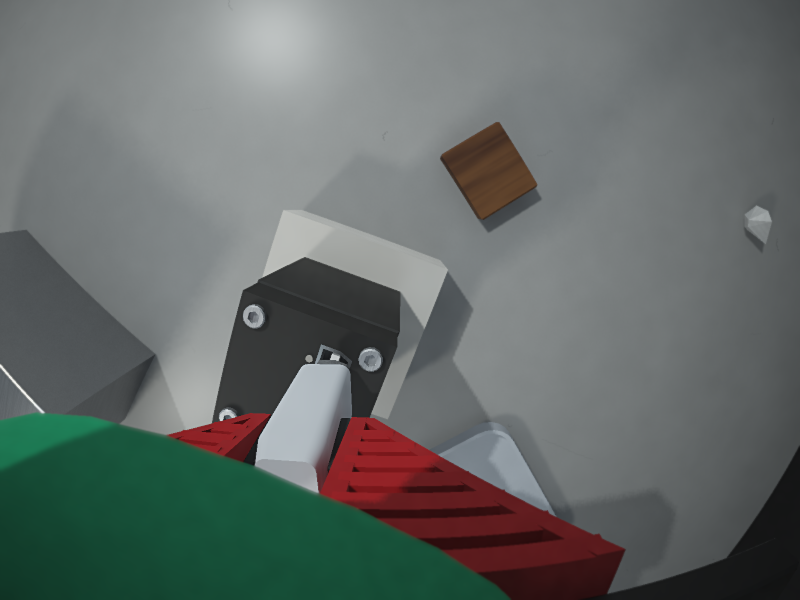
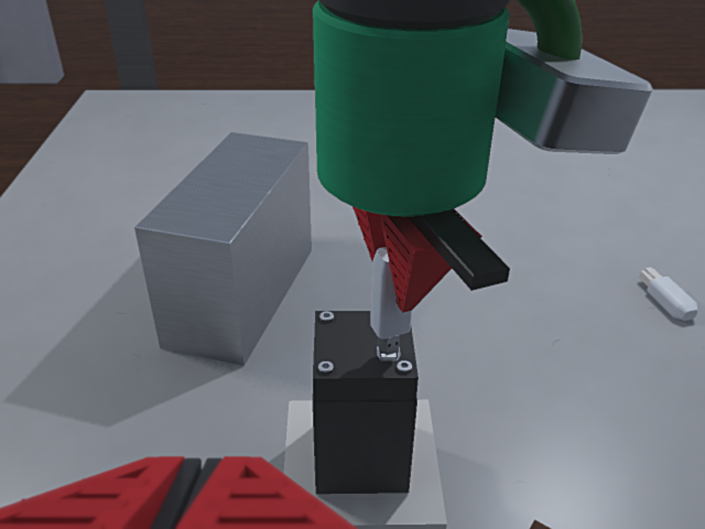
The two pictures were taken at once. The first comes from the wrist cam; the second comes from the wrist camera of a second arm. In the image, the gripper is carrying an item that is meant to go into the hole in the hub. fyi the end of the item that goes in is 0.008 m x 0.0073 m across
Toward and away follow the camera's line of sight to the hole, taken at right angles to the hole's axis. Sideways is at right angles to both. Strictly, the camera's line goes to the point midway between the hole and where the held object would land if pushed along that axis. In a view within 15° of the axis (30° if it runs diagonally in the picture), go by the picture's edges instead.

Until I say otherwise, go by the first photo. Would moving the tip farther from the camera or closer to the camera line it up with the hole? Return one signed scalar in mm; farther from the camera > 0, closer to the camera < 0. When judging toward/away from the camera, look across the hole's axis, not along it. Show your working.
The first photo: tip at (333, 373), hole at (331, 366)
The second photo: tip at (389, 348), hole at (388, 353)
Let g be the gap along the axis, d the offset away from the first photo's camera, and s the offset to the right in the first photo
s ≈ 1.2 mm
In the first photo it looks 1.6 mm out along the axis: 0.39 g + 0.92 d - 0.01 s = 1.6
In the second photo it looks 2.2 mm out along the axis: 0.73 g - 0.03 d - 0.68 s = 2.2
Solving: g = 4.1 mm, d = 0.0 mm
Answer: 0.0
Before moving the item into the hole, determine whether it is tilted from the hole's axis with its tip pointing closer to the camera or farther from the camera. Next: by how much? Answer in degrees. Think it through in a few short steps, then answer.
If it were straight, the item would be seen about 24° from end-on
It's seen about 24° from end-on
Its rear end leans 24 - 24 = 0°
Answer: 0°
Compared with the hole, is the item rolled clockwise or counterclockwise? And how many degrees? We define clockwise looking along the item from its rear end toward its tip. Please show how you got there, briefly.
Across its tip, its midline runs from (320, 373) to (347, 374)
Matched to the hole, that would run from (320, 369) to (346, 378)
So it's rolled about 20° counterclockwise
Answer: 20° counterclockwise
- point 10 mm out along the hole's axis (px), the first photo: (325, 380)
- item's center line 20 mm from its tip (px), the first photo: (320, 407)
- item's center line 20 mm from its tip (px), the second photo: (391, 313)
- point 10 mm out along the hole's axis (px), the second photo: (389, 336)
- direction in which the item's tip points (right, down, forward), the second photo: [-0.01, 0.81, 0.58]
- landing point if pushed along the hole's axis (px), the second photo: (388, 355)
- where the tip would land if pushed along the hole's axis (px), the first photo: (335, 368)
